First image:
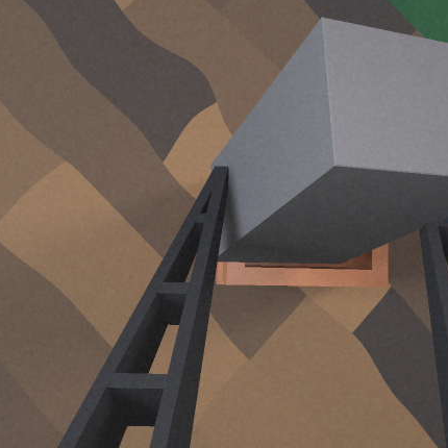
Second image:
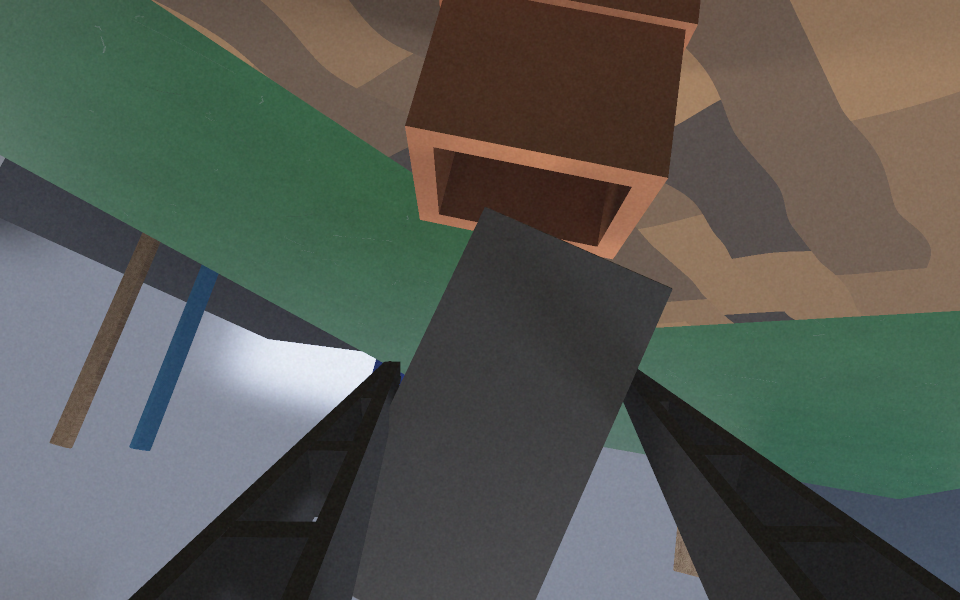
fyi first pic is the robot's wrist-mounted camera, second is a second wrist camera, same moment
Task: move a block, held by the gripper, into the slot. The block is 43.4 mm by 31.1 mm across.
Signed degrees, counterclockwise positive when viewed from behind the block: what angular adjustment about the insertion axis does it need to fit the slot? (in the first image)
-2

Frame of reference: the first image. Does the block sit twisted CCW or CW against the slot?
It sits twisted 2° CCW.

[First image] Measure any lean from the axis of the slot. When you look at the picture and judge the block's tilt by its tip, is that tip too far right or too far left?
The tip is too far left.

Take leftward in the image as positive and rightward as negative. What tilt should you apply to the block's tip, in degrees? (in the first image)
-13°

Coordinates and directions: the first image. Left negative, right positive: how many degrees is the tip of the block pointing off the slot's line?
-13°

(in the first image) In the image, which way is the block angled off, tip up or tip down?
Tip down

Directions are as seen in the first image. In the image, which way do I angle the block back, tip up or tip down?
Tip up

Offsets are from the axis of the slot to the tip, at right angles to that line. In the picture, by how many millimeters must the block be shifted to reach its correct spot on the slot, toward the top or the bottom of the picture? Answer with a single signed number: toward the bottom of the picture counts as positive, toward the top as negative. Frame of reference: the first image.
+1.2 mm

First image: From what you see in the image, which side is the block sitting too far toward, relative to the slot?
The left

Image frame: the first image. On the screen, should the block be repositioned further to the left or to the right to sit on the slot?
It should be repositioned further to the right.

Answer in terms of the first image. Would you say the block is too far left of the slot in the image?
Yes
